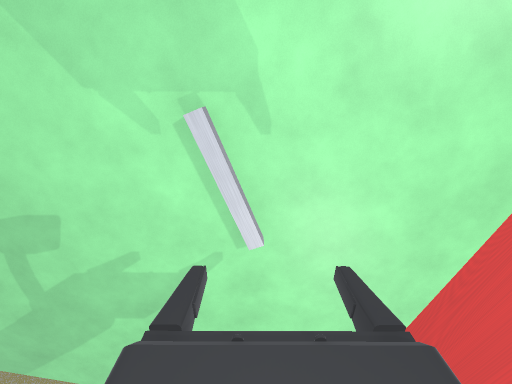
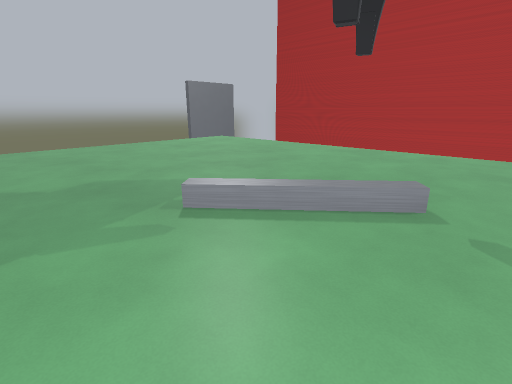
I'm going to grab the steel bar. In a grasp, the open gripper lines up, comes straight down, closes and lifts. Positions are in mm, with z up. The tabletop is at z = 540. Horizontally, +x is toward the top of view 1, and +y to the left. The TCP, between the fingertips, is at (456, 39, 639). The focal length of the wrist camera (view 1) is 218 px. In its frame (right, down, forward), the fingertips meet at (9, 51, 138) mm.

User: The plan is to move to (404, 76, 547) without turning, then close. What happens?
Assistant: A finger catches its edge, and pushes it aside.

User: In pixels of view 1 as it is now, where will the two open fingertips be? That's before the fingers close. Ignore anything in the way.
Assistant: (195, 246) and (268, 247)

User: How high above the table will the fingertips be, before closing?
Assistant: 7 mm
